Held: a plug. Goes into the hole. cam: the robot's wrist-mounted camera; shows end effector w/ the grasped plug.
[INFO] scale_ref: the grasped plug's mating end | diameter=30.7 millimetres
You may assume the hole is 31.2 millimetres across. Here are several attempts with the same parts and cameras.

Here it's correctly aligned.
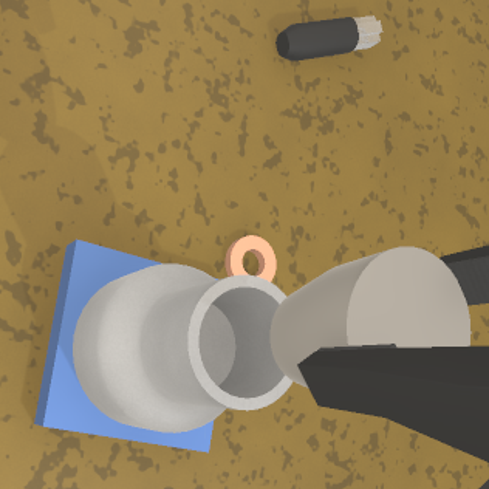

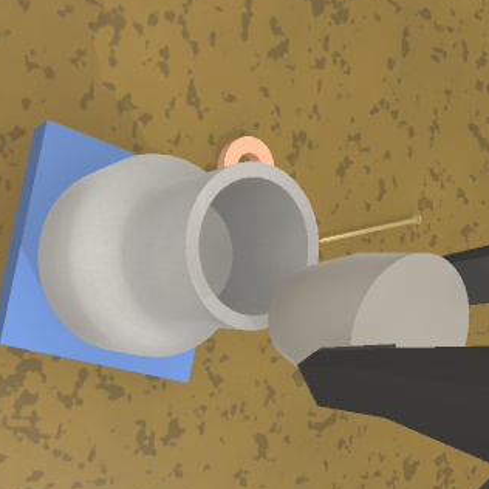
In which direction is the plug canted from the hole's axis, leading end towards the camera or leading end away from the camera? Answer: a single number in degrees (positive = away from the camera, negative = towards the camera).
1.0
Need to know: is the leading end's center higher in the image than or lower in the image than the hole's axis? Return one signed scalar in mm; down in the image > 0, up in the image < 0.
15.9
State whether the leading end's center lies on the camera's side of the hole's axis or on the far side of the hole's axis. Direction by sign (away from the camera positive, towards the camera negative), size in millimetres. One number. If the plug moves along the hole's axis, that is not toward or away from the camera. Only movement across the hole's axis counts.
14.0
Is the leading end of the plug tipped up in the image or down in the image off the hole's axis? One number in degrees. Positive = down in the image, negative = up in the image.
-6.6
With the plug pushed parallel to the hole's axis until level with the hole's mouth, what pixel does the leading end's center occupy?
(302, 314)

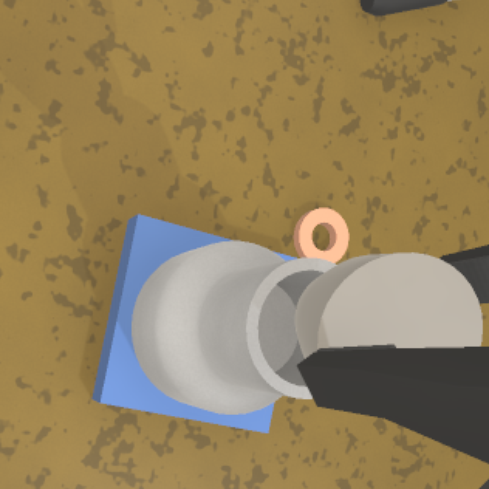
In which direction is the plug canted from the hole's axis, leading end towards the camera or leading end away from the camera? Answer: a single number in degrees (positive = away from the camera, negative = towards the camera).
14.5
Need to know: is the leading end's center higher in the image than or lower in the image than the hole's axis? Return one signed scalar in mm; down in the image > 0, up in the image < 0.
-2.9
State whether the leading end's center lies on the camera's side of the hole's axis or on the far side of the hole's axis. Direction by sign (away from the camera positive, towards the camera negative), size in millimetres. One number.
-1.6
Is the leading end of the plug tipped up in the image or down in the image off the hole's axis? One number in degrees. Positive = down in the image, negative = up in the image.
-8.4
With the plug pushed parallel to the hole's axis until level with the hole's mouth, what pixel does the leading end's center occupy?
(304, 317)

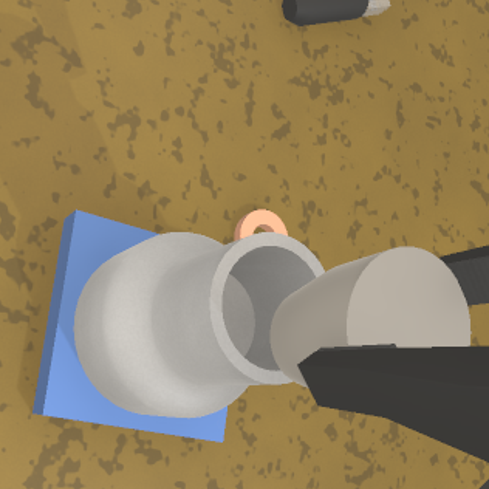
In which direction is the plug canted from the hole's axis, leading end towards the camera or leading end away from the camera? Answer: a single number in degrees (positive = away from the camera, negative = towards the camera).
1.3
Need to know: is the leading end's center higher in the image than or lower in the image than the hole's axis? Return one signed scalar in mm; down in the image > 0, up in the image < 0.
8.3
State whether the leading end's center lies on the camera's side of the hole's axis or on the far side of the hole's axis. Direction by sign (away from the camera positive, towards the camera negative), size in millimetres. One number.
3.4
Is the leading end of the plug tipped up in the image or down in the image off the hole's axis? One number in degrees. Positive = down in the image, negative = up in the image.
-1.2
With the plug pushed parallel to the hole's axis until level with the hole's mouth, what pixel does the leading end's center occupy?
(290, 339)

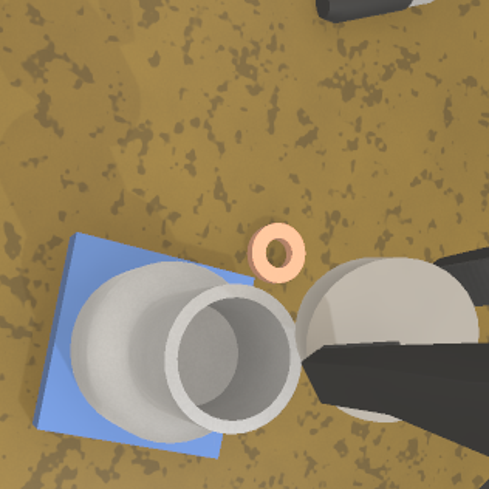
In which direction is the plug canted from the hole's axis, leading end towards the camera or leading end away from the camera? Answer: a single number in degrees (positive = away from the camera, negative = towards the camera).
18.9
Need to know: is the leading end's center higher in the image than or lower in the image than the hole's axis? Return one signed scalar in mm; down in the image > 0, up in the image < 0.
-11.0
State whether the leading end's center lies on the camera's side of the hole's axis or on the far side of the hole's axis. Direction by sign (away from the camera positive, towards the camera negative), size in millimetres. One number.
22.6
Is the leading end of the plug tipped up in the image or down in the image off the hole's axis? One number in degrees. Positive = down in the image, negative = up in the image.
-10.7
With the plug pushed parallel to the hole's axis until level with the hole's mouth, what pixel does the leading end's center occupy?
(316, 318)

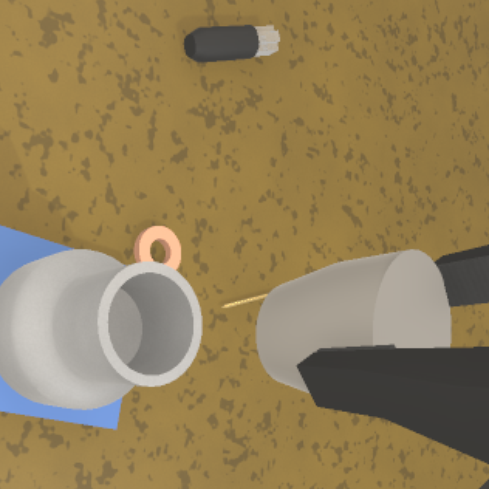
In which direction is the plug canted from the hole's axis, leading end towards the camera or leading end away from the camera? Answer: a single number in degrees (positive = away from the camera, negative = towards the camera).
-8.5
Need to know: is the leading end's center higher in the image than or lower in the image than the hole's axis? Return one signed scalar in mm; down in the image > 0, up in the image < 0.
4.8
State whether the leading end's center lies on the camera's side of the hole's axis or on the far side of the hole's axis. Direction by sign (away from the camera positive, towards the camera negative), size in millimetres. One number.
3.1
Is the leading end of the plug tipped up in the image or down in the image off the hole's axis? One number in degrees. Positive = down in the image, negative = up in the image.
-2.0
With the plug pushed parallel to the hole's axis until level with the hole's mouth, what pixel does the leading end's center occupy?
(162, 339)

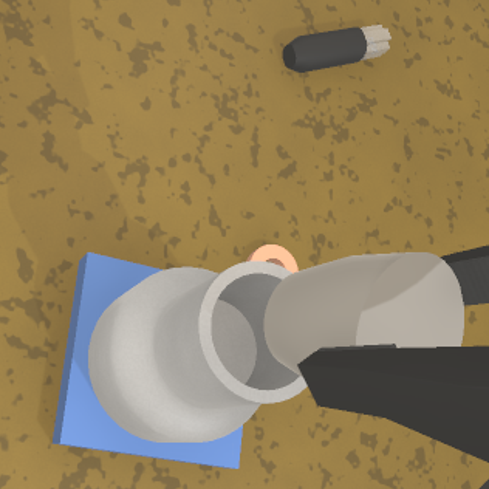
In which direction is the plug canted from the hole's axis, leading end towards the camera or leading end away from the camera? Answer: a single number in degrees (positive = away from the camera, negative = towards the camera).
-6.0
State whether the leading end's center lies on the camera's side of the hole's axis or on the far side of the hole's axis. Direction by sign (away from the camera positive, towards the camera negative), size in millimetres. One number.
0.1
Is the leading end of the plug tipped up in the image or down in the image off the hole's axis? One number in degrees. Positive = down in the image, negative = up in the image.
-18.8
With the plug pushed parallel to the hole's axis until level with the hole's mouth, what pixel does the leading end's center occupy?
(264, 331)

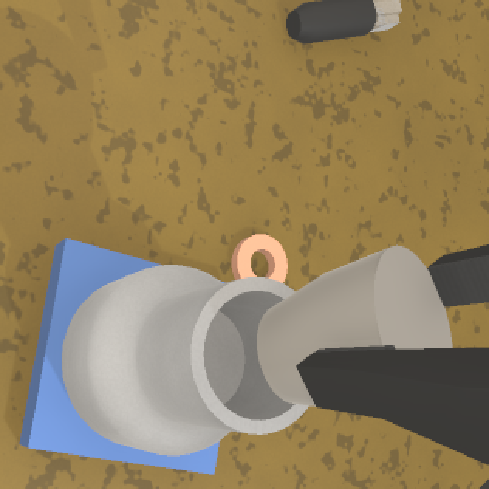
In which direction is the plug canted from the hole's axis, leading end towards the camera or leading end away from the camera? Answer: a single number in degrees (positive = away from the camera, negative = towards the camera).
-19.2
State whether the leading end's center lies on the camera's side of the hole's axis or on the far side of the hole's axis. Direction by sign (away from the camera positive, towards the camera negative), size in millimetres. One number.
3.4
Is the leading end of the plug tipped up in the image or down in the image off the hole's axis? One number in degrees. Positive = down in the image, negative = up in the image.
8.4
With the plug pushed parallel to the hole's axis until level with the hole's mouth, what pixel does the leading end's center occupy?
(272, 355)
